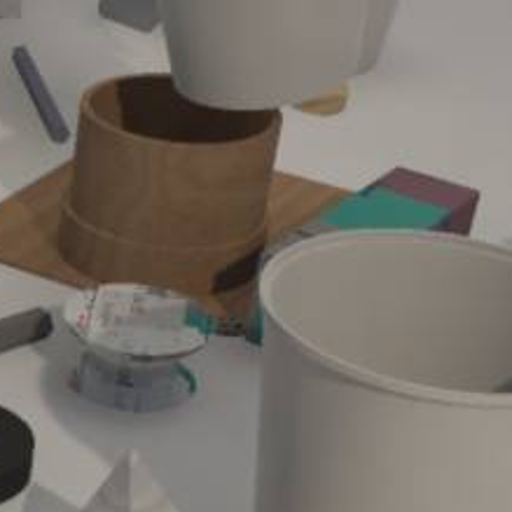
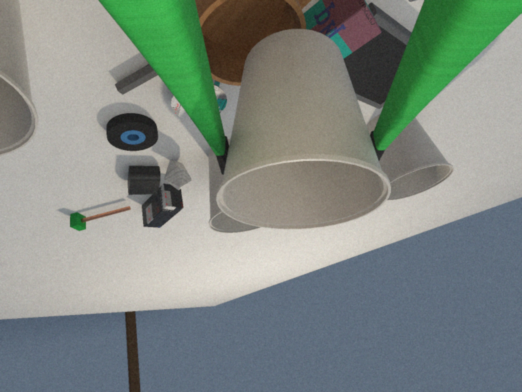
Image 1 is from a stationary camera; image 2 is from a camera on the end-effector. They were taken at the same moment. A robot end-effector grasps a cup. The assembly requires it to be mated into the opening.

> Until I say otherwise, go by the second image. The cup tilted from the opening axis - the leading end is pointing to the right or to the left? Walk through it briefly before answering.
Leading end at [292, 70]
50 mm back along its center line: [298, 151]
If it were straight, that would be at [319, 149]
The difference has a component of 21.2 px to the left
At about 2.14 px/mm, that's 21.2 / 2.14 = 9.9 mm
Its tail end leans asin(9.9 / 50) = 11° that way, so its leading end points to the right
So: Right

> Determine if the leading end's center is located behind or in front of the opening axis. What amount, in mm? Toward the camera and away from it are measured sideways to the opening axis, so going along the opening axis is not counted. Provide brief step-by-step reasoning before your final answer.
The second image: leading end at [292, 70], opening at [250, 43]
The first image: leading end at [264, 70], opening at [180, 108]
Let g be the gap along the axis, d the offset away from the second image's camera, and s the offset to the right in the second image
s ≈ 17.0 mm
In the second image it looks 19.2 mm out along the axis: 0.68 g + 0.74 d - 0.05 s = 19.2
In the first image it looks 13.1 mm out along the axis: 0.94 g - 0.27 d + 0.22 s = 13.1
Solving: g = 14.0 mm, d = 14.2 mm
So: 14.2 mm behind

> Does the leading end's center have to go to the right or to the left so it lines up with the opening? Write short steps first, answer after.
Leading end at [292, 70], opening at [250, 43]
Gap along the axis ≈ 14.2 mm
Pushed straight in, it lands at [286, 51]
Its miss has a component of 32.1 px to the right
Scale that way ≈ 1.89 px/mm
Offset = 32.1 / 1.89 = 17.0 mm
So: Left

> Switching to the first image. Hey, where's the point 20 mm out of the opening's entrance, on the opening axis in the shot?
[191, 42]

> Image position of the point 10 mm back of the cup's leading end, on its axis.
[263, 37]

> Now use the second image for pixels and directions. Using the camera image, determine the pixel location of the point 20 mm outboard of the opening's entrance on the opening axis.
[258, 72]

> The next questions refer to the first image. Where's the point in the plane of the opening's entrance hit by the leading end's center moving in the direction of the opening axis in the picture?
[255, 116]

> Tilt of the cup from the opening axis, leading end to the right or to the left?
Right
